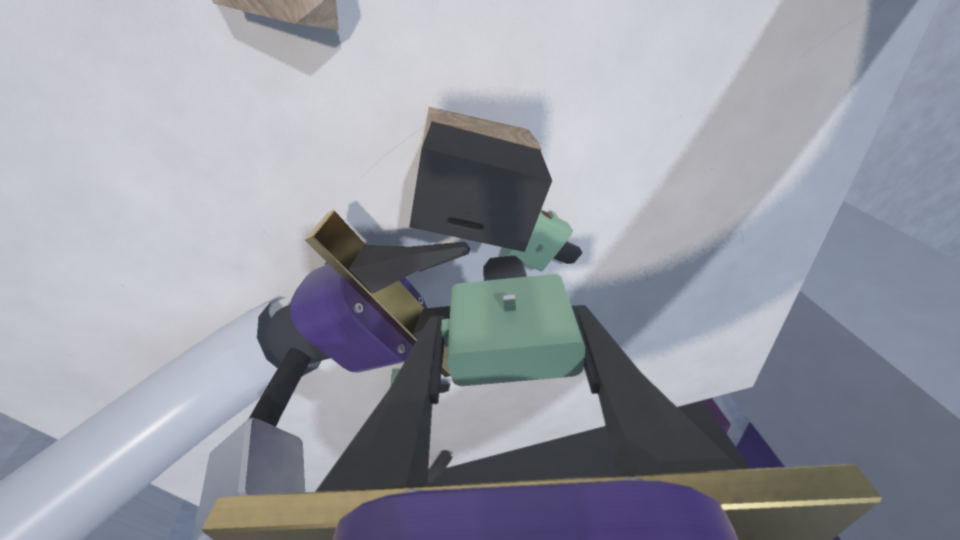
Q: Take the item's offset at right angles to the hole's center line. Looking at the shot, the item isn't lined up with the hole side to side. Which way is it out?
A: Right

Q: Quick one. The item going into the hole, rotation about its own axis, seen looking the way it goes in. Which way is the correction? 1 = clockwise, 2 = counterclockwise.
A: 1

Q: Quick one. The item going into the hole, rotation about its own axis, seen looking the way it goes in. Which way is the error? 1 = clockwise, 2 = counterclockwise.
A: 2

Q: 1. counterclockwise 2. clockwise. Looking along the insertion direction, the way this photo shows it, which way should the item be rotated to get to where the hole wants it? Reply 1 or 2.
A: 2

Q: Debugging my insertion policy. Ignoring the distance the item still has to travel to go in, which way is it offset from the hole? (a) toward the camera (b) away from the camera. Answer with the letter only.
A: b
